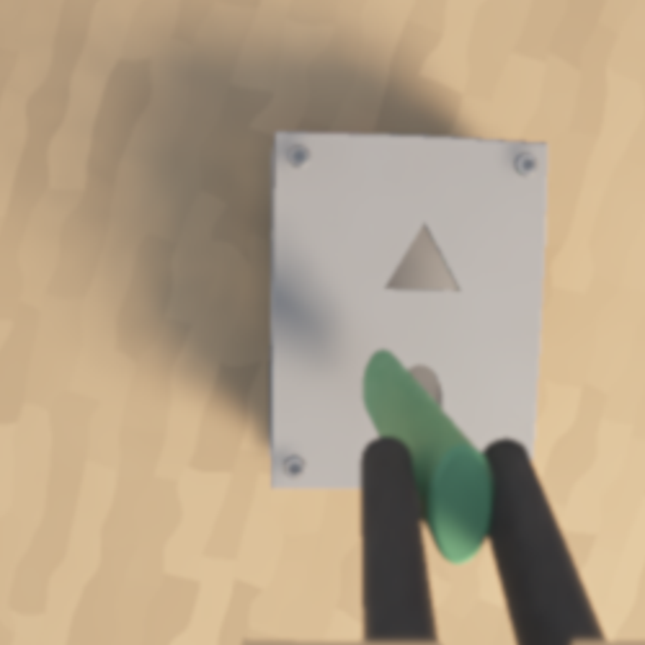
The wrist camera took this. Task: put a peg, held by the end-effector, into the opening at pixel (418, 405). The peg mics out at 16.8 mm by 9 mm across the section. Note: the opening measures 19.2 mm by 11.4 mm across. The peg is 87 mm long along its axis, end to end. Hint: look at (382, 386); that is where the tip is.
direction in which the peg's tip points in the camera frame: [-0.08, -0.22, 0.97]
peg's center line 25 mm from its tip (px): (398, 410)
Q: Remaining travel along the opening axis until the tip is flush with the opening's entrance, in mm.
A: Can't tell exactly from nearly end-on: roughly 0 to 18 mm. A side view would help.
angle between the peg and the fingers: 10°
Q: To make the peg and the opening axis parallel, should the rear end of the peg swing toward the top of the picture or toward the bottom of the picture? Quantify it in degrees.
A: 0°
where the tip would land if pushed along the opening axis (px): (375, 376)
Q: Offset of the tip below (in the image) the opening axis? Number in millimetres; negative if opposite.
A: -6.8
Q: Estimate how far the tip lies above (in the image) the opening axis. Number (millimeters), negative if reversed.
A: 6.8
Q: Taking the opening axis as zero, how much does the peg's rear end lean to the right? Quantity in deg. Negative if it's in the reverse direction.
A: 0
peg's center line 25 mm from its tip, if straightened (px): (398, 410)
